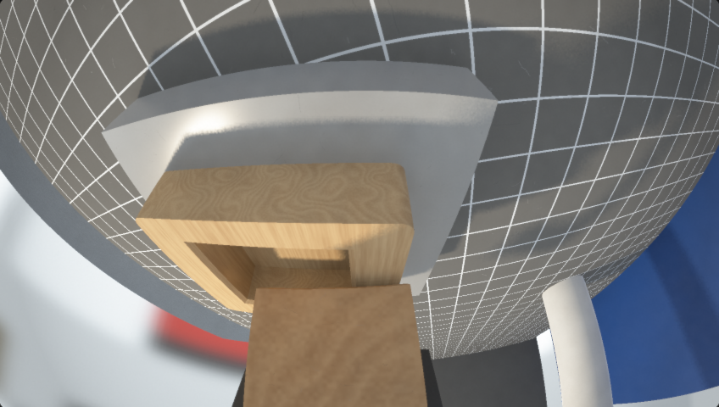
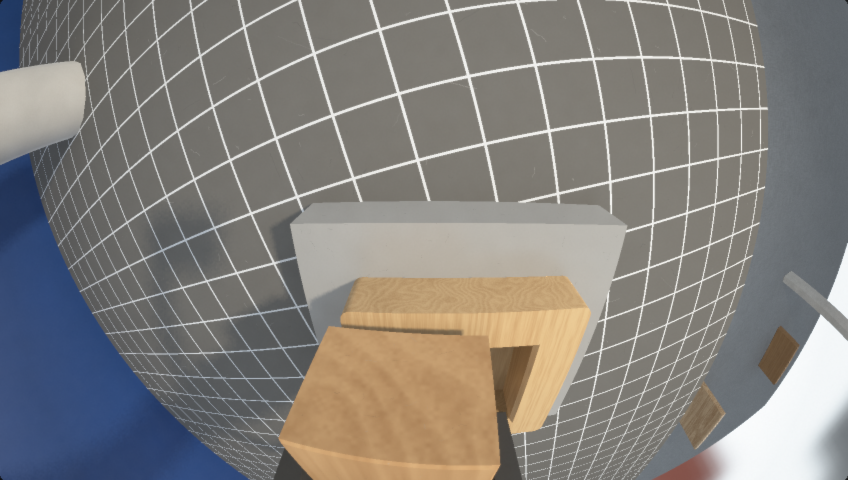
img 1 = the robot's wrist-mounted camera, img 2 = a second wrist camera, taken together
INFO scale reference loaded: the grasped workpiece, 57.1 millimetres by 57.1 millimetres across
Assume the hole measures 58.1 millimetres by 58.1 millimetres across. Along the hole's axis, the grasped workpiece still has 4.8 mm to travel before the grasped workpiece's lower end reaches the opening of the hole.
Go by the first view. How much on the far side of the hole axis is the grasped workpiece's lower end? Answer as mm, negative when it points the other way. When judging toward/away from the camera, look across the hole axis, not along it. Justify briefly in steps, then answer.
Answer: The first view: leading end at x=338, y=312, hole at x=282, y=285
The second view: leading end at x=409, y=379, hole at x=460, y=394
Let g be the gap along the axis, d the offset away from the first view's camera, and s the offset to the right in the first view
s ≈ 25.5 mm
In the first view it looks 7.7 mm out along the axis: 0.93 g + 0.36 d - 0.04 s = 7.7
In the second view it looks -7.7 mm out along the axis: 0.81 g - 0.55 d - 0.19 s = -7.7
Solving: g = 4.7 mm, d = 12.1 mm
So: 12.1
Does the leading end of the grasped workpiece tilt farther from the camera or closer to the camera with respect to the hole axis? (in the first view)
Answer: Farther
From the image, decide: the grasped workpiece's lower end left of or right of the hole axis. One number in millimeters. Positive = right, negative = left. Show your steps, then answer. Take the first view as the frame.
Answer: Leading end at x=338, y=312, hole at x=282, y=285
Gap along the axis ≈ 4.8 mm
Pushed straight in, it lands at x=338, y=302
Its miss has a component of 58.0 px right
Scale that way ≈ 2.28 px/mm
Offset = 58.0 / 2.28 = 25.4 mm
So: 25.4
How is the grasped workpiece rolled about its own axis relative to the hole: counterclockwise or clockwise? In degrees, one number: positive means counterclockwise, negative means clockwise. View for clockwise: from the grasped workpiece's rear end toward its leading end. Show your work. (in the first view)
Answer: Across its leading end, its midline runs from x=279, y=312 to x=398, y=308
Matched to the hole, that would run from x=279, y=312 to x=398, y=308
So it's rolled about 0°
So: 0
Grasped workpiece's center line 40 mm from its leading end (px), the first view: x=339, y=399
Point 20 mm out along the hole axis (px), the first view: x=274, y=331
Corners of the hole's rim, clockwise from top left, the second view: x=392, y=351, x=534, y=348, x=509, y=421, x=400, y=424
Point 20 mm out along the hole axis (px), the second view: x=462, y=430
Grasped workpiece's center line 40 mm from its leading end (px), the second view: x=396, y=468
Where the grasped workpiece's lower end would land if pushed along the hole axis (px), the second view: x=410, y=371
